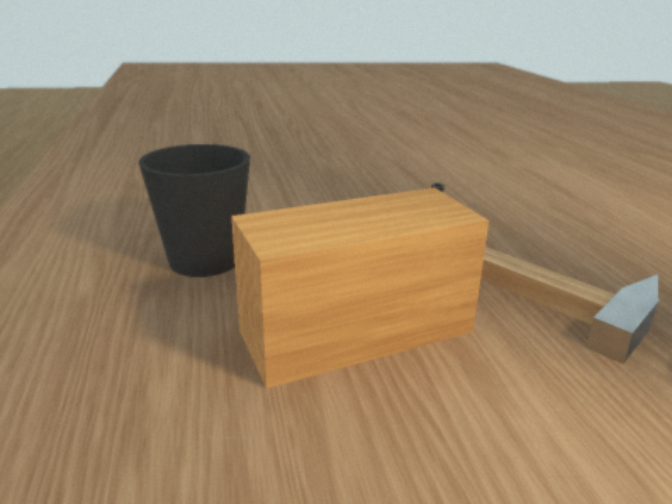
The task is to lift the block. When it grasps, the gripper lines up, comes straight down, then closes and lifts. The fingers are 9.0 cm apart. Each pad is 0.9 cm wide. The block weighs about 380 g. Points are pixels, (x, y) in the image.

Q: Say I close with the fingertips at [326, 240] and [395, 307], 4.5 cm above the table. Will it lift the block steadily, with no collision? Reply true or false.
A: true
